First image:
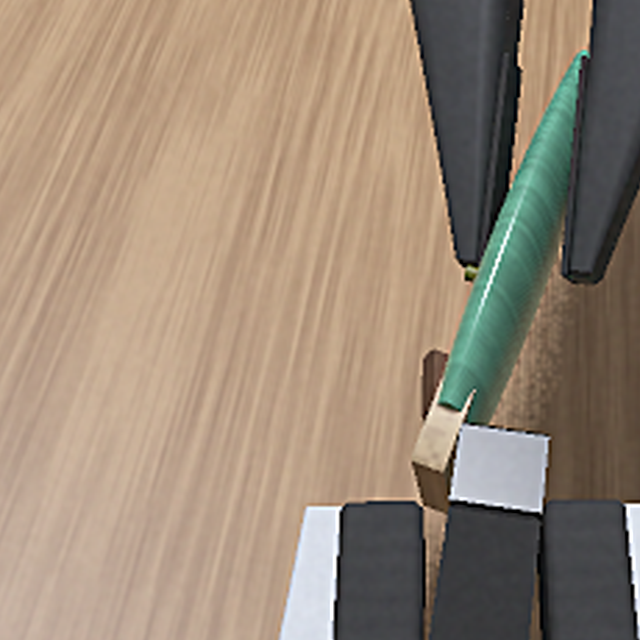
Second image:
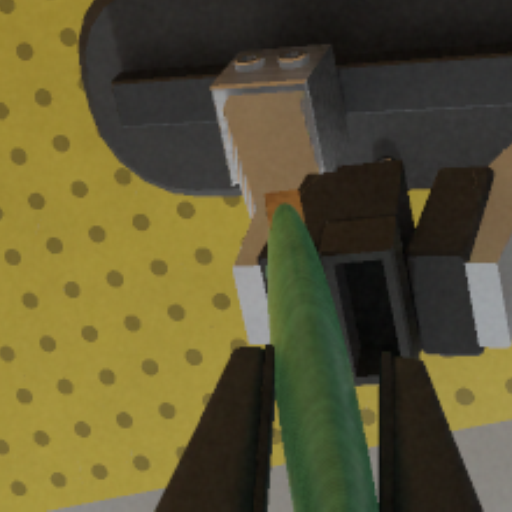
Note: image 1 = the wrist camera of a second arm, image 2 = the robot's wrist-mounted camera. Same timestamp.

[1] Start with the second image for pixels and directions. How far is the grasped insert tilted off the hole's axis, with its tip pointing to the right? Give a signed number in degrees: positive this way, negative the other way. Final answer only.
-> -12.1
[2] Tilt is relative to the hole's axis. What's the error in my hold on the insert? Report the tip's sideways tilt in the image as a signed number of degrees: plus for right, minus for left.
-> -12.1°
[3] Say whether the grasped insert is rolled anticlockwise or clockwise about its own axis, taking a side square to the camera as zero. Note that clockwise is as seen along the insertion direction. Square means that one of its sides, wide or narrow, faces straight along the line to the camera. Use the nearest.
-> Clockwise
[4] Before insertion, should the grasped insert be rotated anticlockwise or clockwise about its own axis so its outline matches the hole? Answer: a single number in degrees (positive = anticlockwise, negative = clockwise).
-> 4.6
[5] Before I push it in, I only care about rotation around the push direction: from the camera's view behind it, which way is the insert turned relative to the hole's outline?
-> Clockwise
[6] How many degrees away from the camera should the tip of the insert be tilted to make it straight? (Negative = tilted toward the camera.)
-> -3.0°
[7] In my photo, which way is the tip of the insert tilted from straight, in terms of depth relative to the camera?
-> Away from the camera
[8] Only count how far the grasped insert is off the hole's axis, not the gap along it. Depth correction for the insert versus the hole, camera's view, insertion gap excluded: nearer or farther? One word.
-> farther
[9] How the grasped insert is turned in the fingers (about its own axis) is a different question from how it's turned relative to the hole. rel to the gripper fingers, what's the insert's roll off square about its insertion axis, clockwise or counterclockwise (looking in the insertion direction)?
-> counterclockwise
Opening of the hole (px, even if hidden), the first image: (502, 463)
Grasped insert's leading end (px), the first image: (432, 489)
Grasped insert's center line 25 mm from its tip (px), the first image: (508, 290)
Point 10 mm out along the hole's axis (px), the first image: (514, 369)
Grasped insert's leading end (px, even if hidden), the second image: (286, 240)
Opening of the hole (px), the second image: (369, 319)
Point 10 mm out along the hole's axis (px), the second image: (362, 369)
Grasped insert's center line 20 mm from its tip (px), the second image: (304, 336)
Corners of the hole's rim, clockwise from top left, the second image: (333, 264), (382, 259), (404, 373), (356, 377)
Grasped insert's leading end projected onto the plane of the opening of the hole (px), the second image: (287, 238)
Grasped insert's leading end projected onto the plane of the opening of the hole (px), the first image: (431, 494)
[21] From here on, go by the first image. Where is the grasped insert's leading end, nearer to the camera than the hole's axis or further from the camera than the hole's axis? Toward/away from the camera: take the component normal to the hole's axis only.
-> Further
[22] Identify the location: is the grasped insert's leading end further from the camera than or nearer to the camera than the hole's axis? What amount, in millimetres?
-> 11.6 mm further
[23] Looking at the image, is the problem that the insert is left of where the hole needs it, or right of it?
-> It's left of it.
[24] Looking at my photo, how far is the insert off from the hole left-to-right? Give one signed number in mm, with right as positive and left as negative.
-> -6.9 mm
